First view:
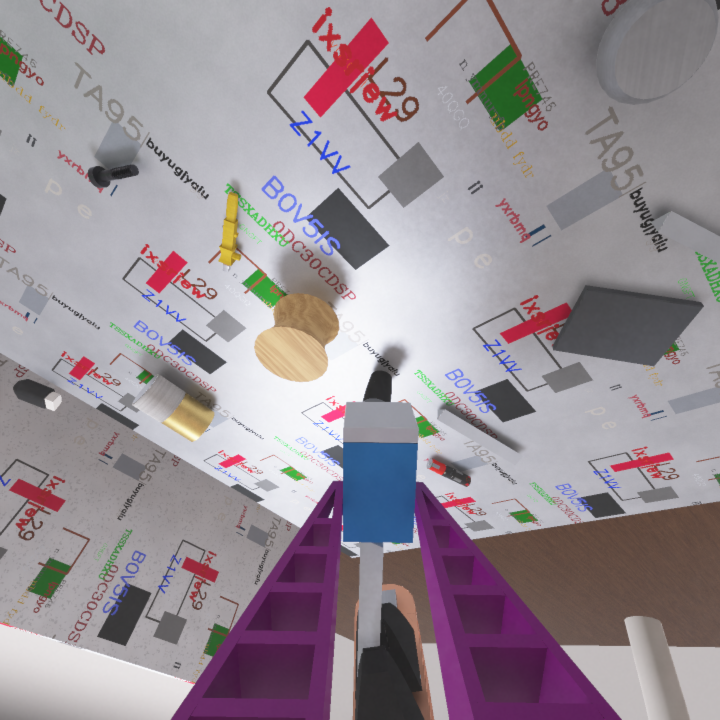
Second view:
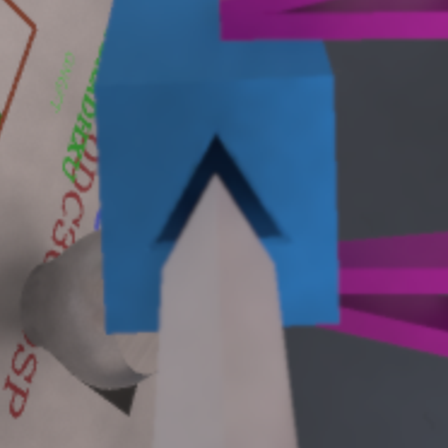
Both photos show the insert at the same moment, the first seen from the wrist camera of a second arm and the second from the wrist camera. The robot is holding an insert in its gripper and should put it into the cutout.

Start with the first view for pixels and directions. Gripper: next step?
It's lined up and straight, so slide it straight in.
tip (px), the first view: (375, 537)
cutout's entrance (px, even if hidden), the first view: (376, 521)
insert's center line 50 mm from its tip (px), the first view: (372, 636)
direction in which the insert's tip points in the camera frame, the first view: [0.02, -0.97, -0.24]
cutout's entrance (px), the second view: (218, 206)
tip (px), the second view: (217, 234)
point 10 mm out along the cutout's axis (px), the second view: (220, 248)
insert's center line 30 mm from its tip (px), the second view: (223, 397)
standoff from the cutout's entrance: 8 mm
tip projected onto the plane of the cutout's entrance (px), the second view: (216, 202)
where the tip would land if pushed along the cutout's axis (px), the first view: (375, 520)
